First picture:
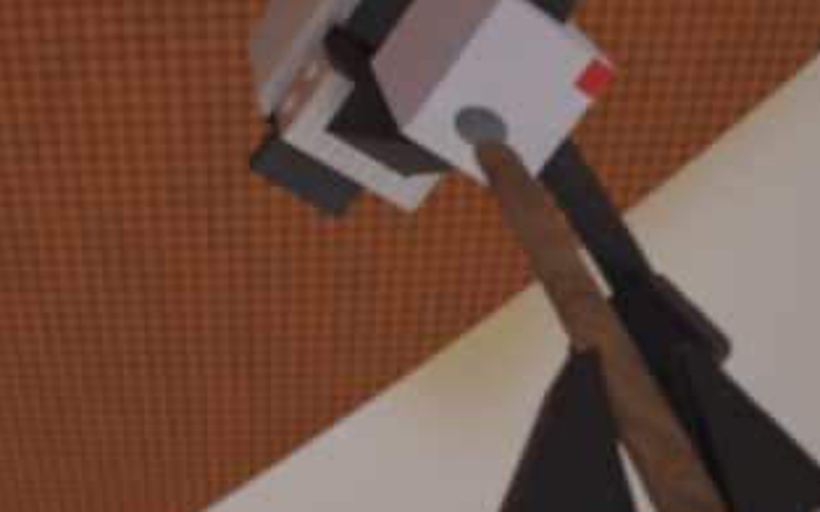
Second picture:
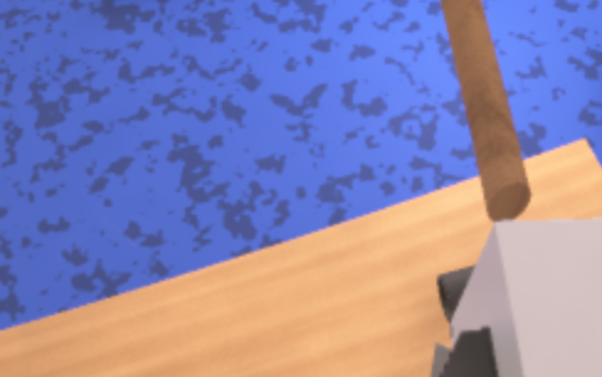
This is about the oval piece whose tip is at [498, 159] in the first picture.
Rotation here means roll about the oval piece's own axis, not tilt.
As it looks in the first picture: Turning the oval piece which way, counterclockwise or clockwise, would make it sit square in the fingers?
counterclockwise
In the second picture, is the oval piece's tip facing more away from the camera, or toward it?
toward
